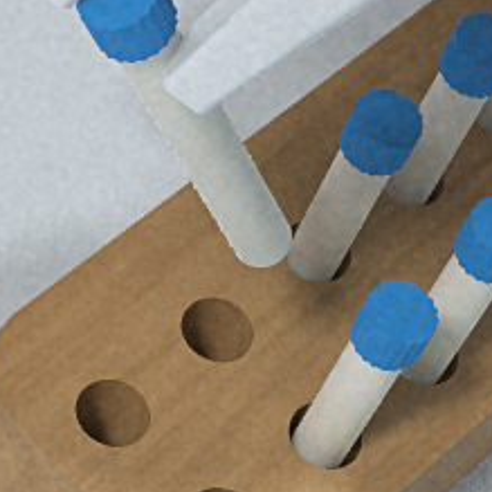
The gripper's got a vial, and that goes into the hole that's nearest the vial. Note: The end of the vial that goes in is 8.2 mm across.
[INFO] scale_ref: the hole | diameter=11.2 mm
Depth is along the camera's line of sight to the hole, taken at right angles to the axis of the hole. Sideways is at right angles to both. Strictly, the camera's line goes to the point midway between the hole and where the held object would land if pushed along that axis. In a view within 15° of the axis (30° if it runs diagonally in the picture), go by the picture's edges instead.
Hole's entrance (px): [217, 329]
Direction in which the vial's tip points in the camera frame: [0.35, 0.42, 0.84]
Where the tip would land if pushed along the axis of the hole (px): [200, 368]
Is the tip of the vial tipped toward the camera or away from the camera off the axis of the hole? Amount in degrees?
Away, 17.8°
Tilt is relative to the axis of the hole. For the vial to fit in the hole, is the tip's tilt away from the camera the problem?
Yes
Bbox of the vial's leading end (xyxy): [238, 219, 290, 267]
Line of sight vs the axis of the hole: 33.6°
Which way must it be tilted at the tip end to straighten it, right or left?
left
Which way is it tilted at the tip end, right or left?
right
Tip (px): [264, 243]
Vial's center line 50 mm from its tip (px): [156, 58]
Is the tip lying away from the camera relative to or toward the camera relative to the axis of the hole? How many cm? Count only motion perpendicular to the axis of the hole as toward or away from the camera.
Toward, 0.7 cm
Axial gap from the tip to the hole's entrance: 3.5 cm
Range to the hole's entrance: 38.9 cm
